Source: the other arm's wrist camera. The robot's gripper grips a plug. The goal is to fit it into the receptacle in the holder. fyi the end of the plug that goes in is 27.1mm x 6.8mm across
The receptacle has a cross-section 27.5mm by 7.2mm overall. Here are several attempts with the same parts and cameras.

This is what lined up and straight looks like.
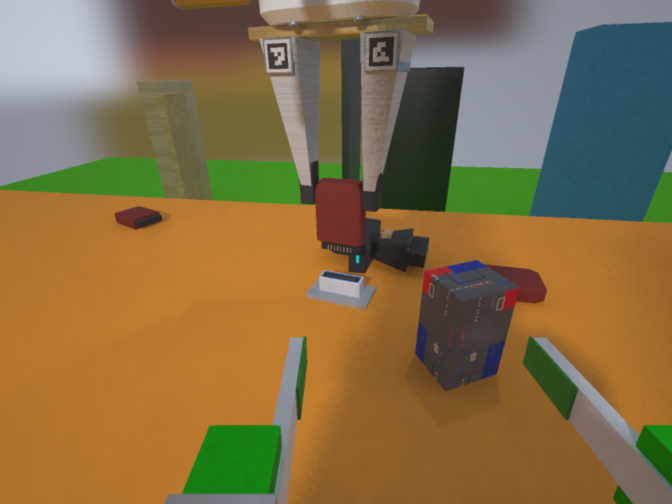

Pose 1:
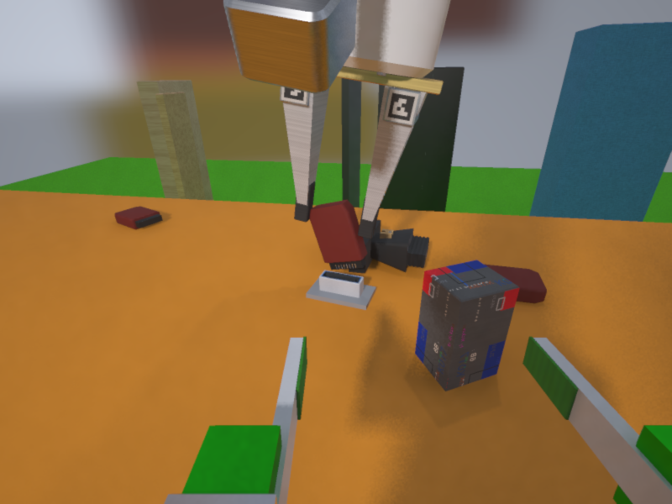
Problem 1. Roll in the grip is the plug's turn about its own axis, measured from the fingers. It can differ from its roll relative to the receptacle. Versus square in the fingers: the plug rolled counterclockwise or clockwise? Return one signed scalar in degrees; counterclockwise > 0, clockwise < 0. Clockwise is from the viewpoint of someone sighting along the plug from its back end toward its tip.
-11.1

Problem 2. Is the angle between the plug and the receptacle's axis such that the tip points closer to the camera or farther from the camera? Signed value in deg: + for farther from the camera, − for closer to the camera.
-5.7

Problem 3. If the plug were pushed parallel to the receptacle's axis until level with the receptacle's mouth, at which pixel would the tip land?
(348, 272)

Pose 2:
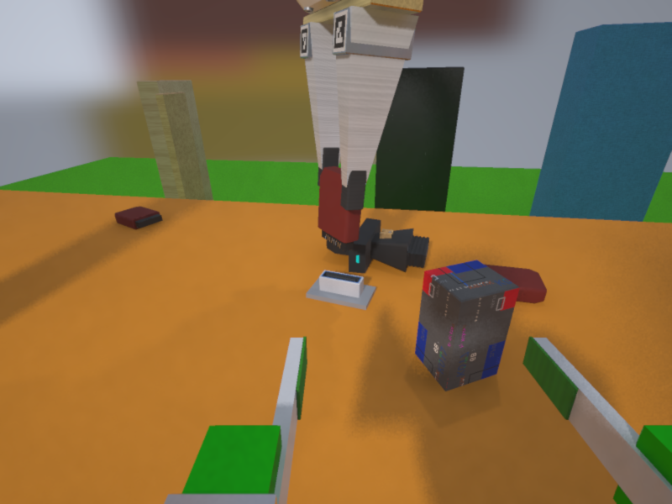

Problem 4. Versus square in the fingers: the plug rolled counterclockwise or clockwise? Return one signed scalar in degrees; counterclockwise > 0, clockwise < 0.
16.0

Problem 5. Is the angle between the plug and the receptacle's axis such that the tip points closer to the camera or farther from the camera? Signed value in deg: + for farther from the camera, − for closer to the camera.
-0.3

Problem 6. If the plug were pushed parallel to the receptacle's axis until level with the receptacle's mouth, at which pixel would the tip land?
(337, 279)

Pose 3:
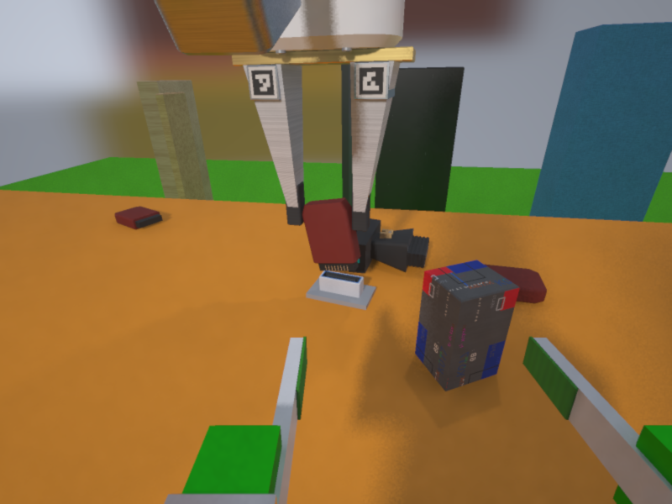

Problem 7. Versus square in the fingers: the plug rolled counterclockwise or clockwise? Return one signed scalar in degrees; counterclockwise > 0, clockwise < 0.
-7.6

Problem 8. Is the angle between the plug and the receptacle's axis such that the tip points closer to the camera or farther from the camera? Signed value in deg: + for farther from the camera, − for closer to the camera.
-4.5

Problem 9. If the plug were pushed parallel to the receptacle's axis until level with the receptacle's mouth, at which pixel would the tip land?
(339, 281)

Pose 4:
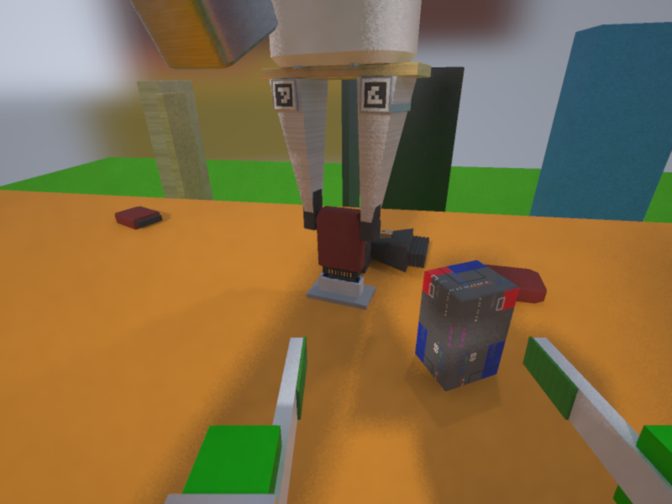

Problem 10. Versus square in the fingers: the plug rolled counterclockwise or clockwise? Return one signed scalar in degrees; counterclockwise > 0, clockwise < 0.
7.9

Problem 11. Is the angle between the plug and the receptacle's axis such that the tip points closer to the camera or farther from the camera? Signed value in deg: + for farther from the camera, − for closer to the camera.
0.1

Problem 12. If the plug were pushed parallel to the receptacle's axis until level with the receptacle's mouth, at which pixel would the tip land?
(341, 276)

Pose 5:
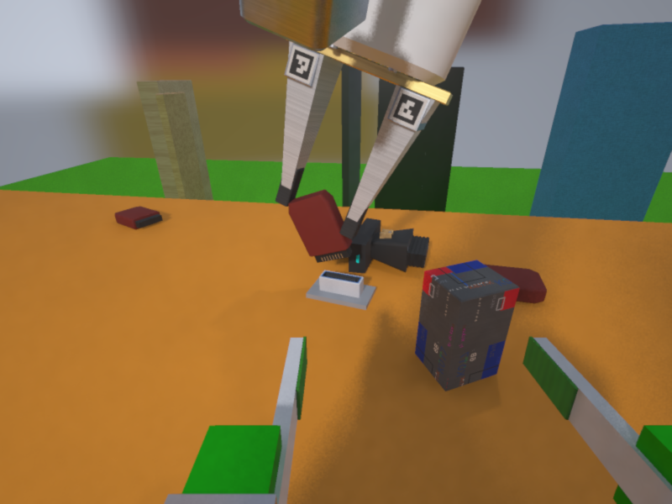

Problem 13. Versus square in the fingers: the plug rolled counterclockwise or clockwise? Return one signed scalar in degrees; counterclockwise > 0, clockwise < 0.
5.1

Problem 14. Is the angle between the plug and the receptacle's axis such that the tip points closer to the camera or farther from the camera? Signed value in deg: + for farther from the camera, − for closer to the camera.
-2.1

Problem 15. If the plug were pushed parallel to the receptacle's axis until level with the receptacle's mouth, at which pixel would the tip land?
(334, 273)

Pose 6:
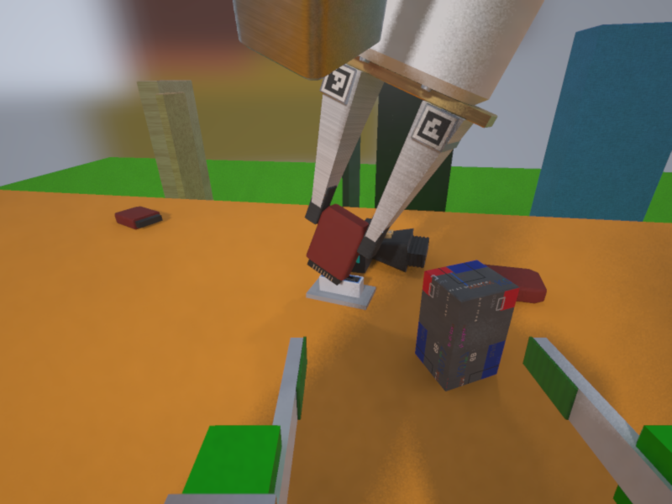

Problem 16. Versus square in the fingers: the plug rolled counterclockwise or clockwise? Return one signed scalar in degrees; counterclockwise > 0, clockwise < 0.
0.0

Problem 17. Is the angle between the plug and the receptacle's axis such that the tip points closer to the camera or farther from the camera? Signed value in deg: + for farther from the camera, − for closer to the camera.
6.8

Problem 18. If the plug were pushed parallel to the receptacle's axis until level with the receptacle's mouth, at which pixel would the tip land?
(324, 281)

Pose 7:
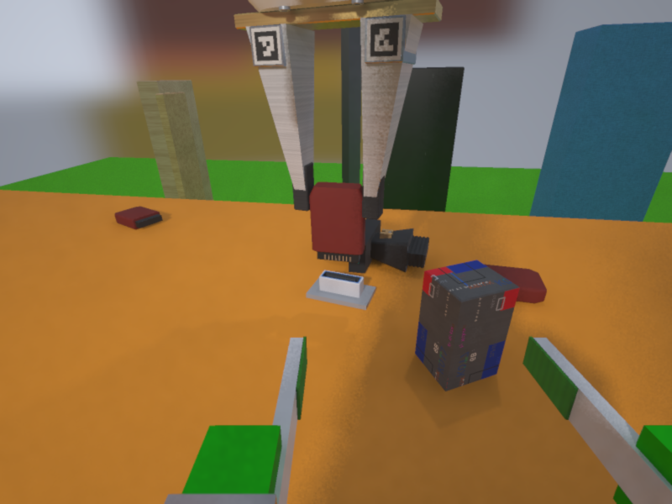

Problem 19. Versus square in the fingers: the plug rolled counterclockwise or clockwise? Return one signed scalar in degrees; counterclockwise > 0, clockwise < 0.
9.1

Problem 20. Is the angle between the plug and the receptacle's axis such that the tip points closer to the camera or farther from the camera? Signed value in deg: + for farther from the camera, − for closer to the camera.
2.0

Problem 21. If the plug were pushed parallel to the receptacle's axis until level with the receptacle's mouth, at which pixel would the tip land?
(339, 291)
